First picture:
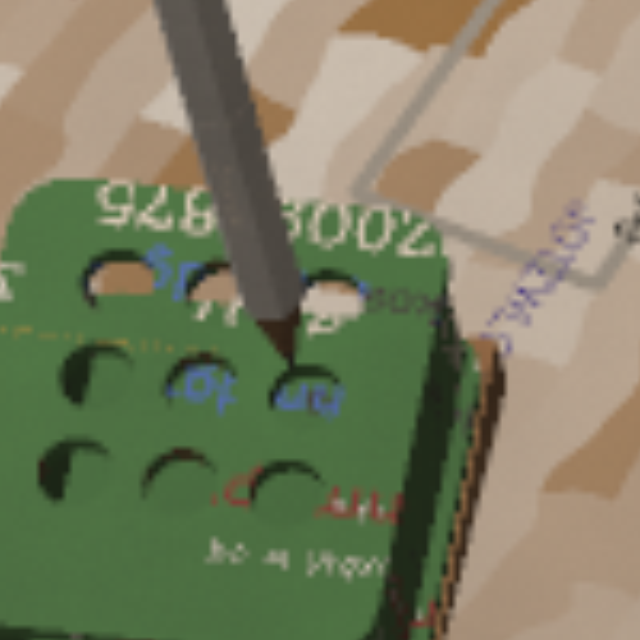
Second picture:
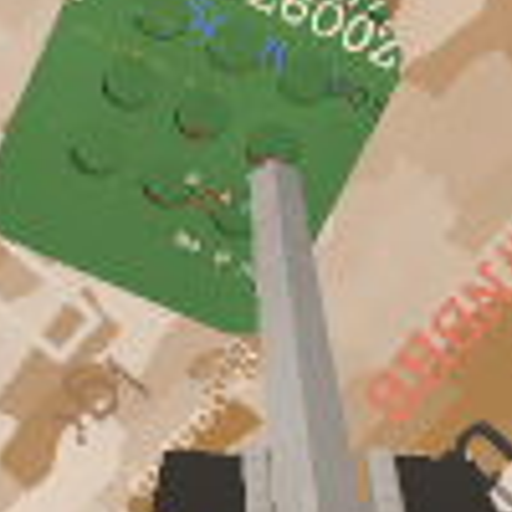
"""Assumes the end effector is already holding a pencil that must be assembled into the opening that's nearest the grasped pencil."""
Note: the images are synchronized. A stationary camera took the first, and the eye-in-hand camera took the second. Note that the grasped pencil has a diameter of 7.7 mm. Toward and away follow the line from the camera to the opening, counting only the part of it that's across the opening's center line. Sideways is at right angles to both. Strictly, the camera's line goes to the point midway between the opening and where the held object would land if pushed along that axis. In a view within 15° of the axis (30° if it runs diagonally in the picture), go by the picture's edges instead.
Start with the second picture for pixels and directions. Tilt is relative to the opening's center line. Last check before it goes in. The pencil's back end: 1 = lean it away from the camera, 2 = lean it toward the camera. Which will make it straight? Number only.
1
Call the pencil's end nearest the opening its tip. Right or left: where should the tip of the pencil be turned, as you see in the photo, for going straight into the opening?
right
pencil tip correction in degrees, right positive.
2
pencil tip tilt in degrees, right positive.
-2
